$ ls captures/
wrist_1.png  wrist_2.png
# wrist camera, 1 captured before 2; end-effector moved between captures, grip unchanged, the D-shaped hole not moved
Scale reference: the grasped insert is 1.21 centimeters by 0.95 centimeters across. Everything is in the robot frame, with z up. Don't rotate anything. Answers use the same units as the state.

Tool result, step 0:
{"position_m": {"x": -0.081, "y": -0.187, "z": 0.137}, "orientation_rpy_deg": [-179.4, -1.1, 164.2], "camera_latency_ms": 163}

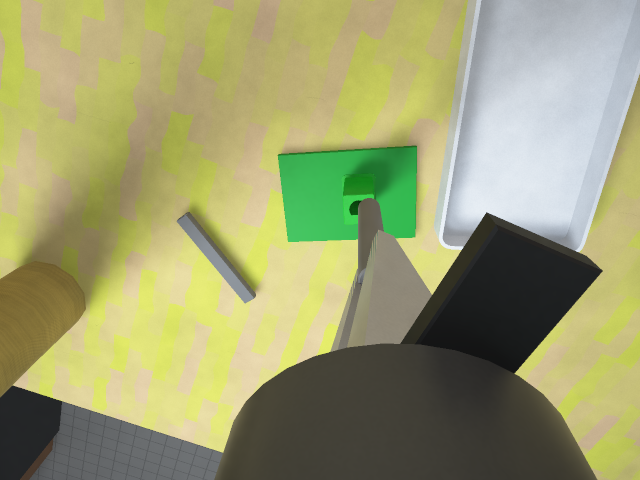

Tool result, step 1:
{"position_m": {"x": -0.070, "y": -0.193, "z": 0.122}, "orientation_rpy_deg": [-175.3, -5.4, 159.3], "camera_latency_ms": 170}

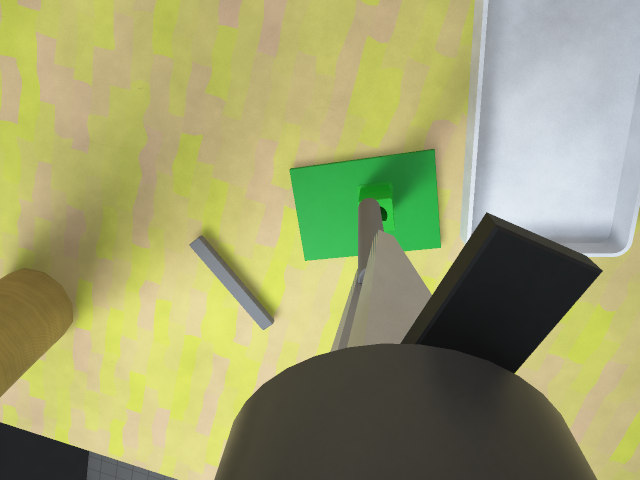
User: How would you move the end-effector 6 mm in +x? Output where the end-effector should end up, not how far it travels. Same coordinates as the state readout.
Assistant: {"x": -0.064, "y": -0.193, "z": 0.122}
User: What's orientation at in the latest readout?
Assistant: [-175.3, -5.4, 159.3]
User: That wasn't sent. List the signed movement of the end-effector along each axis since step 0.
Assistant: {"x": 0.011, "y": -0.006, "z": -0.015}
